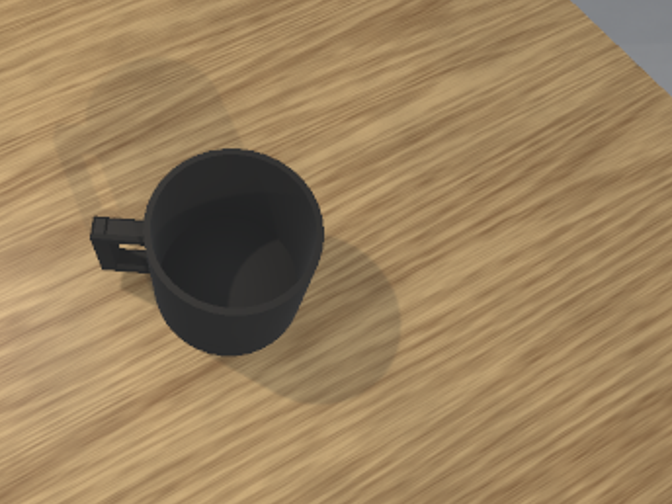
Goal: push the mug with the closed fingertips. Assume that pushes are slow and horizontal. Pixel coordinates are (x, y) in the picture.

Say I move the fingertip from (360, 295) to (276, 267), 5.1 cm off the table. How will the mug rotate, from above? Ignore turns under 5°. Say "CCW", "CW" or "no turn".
no turn
